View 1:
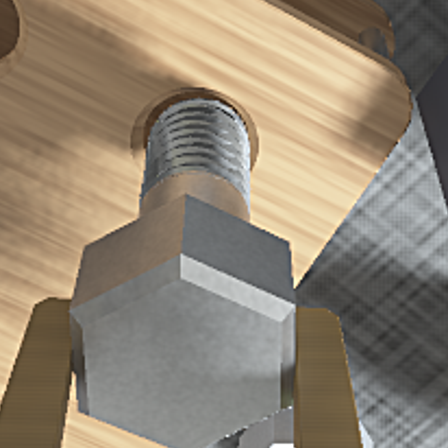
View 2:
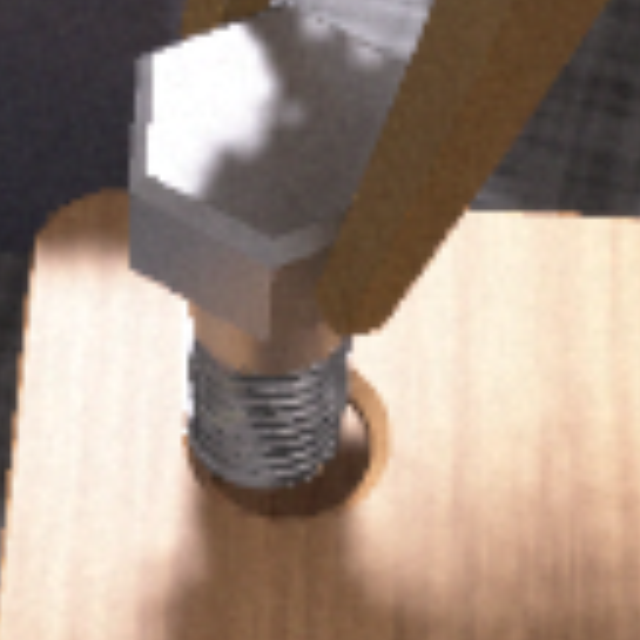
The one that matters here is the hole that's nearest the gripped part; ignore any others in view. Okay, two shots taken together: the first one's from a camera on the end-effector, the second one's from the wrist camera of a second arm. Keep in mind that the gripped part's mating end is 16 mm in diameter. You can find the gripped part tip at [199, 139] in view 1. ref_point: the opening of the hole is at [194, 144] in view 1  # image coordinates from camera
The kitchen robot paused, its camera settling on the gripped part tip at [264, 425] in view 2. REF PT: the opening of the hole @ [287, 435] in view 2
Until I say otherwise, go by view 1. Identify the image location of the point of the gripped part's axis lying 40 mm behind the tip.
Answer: [187, 318]

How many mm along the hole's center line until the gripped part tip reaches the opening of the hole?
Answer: 2 mm

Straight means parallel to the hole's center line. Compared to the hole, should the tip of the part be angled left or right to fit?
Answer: Right.

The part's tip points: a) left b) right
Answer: a

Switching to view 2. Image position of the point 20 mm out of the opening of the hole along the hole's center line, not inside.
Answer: [295, 328]

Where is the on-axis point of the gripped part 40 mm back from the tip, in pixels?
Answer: [277, 178]

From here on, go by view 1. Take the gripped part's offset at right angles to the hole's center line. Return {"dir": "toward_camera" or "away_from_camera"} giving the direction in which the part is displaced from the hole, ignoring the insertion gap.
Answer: {"dir": "toward_camera"}

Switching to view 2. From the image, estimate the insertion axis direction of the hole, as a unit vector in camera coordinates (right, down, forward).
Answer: [-0.01, 0.48, 0.87]

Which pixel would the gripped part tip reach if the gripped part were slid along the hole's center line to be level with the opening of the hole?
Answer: [263, 436]

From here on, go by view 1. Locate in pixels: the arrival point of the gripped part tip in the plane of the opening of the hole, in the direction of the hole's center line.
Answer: [200, 132]

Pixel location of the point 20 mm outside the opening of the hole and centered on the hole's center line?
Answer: [183, 218]

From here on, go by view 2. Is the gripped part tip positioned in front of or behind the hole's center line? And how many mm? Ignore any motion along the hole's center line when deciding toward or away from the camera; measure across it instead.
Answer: 0 mm
